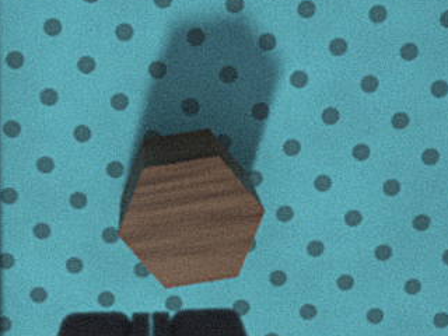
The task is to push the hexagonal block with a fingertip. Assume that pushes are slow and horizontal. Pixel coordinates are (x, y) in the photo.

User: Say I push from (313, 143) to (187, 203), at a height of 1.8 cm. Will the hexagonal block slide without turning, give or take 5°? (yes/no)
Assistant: yes

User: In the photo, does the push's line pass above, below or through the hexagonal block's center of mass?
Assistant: Through it

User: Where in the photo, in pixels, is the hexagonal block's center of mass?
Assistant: (188, 204)

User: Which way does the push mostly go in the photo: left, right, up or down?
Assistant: left
